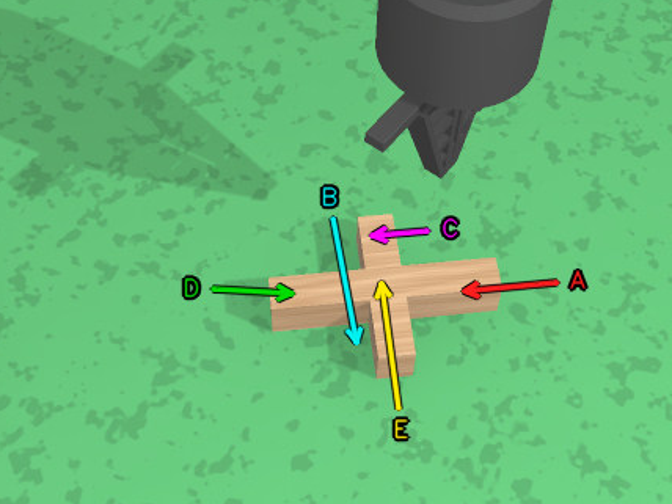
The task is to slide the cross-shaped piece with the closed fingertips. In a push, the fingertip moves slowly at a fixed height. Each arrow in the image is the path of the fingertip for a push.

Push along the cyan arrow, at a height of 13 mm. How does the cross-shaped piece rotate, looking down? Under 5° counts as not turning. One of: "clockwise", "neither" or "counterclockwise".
counterclockwise
